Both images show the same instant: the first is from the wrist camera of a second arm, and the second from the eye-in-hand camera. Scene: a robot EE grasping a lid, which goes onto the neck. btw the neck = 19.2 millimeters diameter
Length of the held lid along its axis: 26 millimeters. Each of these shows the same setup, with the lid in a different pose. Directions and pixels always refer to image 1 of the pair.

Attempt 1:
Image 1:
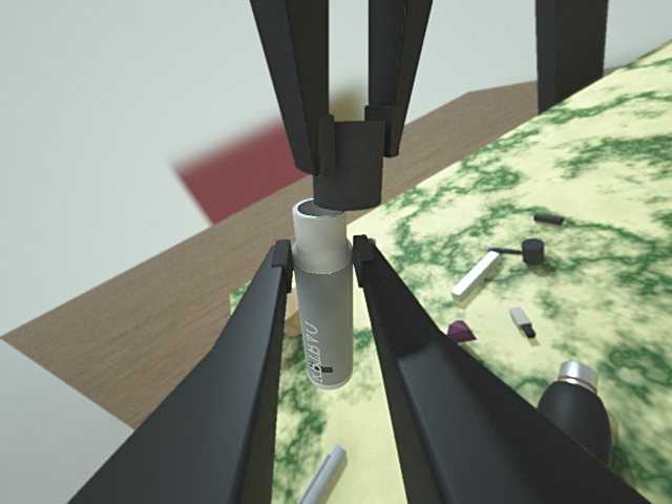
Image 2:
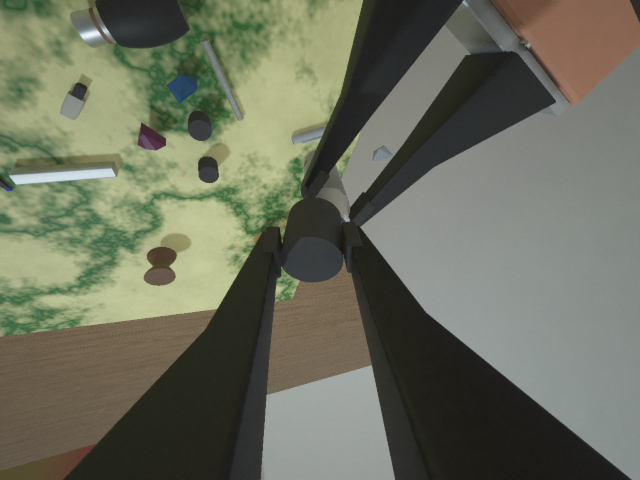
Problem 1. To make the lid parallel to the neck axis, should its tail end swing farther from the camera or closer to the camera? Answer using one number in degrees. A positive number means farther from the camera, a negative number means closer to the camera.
-7.5
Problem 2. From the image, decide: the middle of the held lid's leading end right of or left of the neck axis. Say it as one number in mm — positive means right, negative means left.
10

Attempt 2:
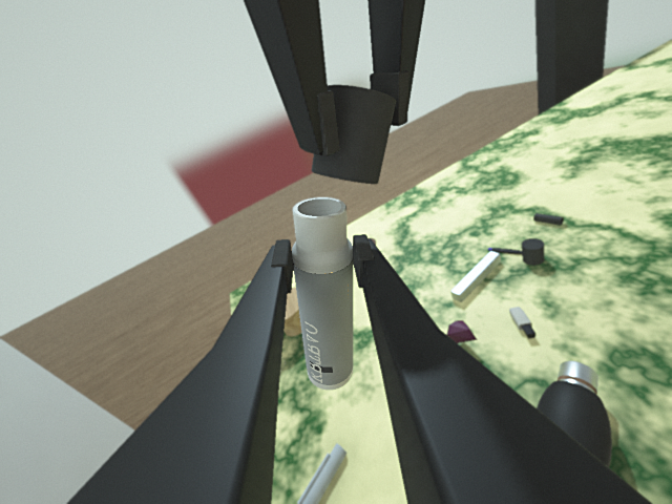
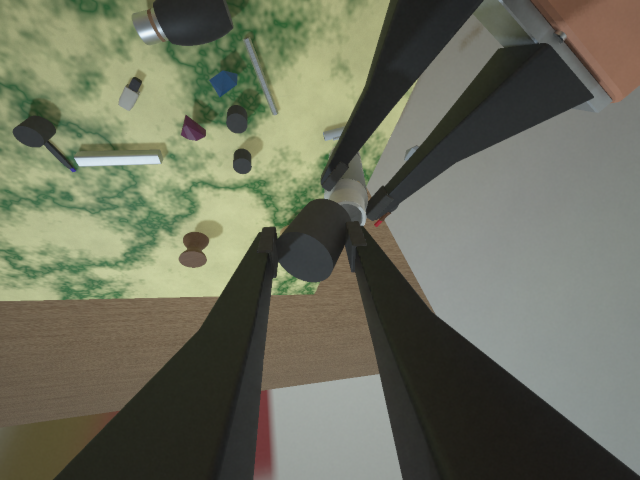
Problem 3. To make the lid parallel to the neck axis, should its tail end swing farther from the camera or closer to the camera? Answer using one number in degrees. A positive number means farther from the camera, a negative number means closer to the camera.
-12.1
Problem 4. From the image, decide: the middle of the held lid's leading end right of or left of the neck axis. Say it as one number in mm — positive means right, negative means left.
9

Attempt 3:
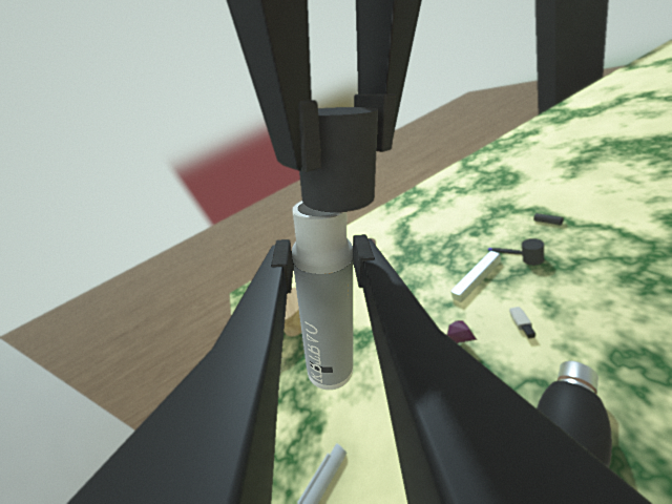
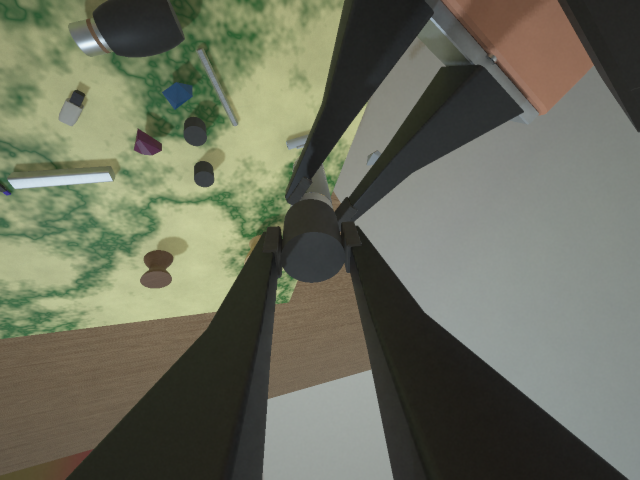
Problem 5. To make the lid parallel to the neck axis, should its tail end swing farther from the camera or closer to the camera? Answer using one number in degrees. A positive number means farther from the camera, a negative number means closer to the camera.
0.0
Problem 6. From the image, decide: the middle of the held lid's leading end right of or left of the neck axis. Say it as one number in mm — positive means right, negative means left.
6

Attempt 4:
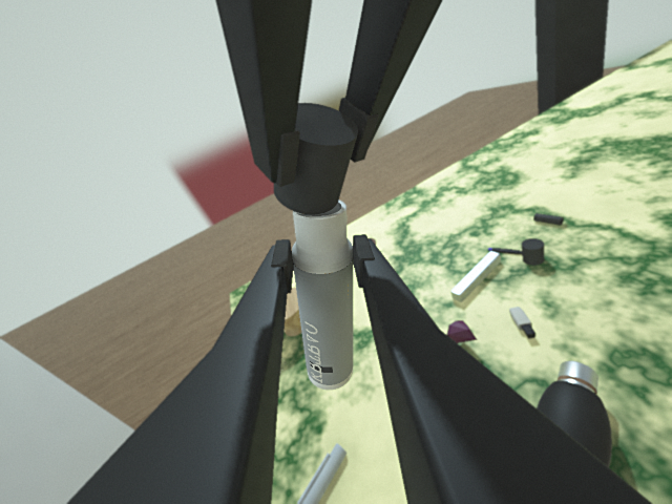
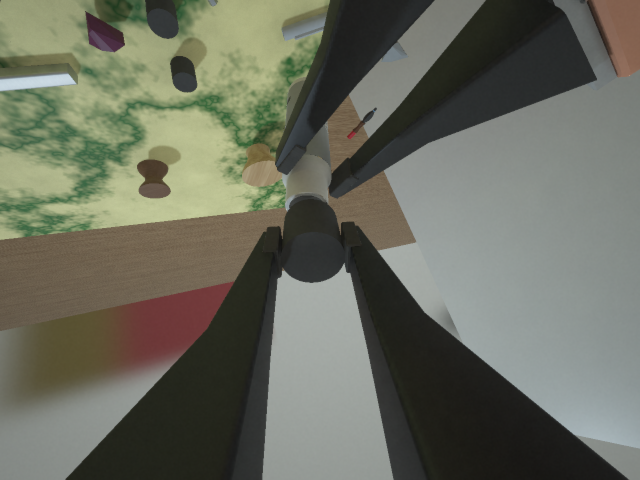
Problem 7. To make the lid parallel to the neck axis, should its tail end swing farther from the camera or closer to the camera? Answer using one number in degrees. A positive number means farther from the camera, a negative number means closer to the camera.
20.8
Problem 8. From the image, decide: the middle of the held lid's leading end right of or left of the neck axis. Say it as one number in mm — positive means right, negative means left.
-4

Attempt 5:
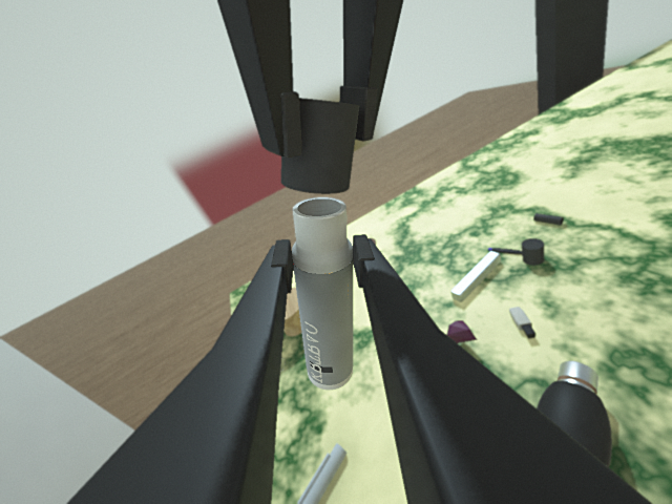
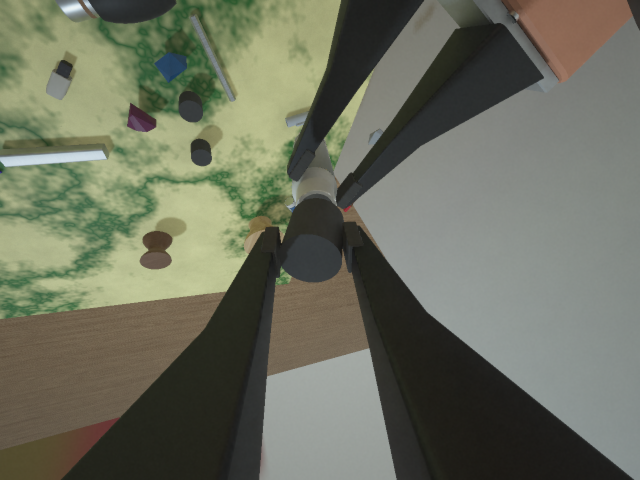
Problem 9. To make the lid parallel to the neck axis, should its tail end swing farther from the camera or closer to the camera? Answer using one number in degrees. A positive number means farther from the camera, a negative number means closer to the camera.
-4.9
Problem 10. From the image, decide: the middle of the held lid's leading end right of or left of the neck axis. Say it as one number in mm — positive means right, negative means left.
-1
